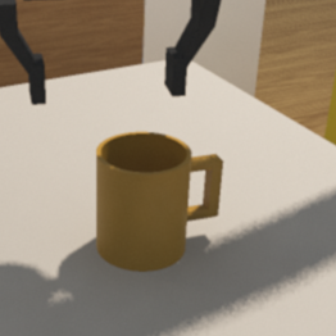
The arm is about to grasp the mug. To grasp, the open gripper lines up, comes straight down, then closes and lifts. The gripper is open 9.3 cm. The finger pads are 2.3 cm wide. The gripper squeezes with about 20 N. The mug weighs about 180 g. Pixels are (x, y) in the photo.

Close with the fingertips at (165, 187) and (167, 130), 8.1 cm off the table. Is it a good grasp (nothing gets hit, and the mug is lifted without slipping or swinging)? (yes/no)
yes
